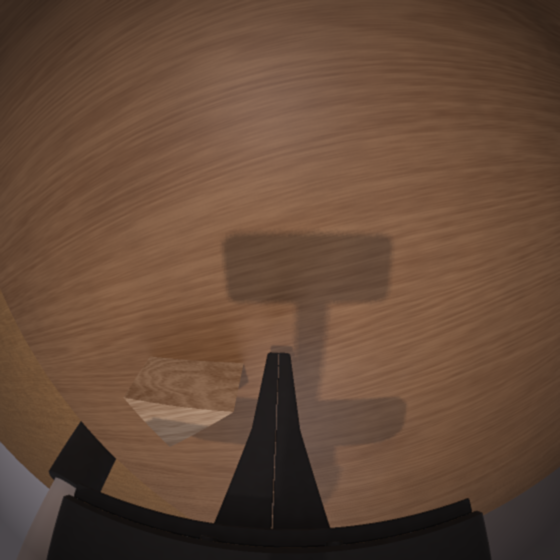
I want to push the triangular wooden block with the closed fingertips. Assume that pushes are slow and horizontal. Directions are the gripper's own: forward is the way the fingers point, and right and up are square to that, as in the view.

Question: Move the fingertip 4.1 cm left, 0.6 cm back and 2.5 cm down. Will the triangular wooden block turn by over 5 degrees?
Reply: Yes.

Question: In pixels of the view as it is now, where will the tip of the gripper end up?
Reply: [200, 387]

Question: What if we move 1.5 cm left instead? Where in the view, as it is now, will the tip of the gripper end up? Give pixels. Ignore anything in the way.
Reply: [247, 353]

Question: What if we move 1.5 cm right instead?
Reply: [310, 355]

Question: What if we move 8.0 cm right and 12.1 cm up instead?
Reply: [513, 105]
